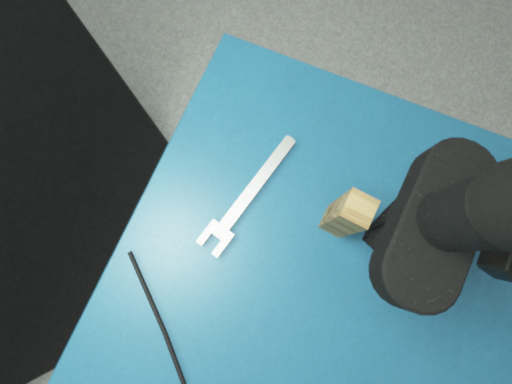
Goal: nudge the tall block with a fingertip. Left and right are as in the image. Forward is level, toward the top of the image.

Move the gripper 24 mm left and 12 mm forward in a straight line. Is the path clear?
No
